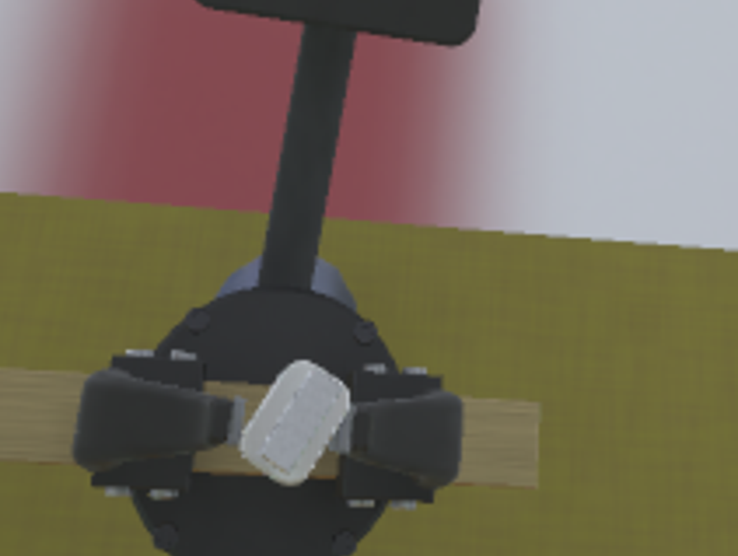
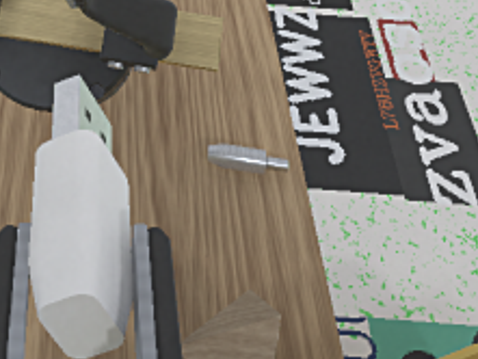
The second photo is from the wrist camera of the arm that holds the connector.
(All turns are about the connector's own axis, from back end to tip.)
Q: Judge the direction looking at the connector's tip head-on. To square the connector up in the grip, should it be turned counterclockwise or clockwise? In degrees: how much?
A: Counterclockwise, 28°
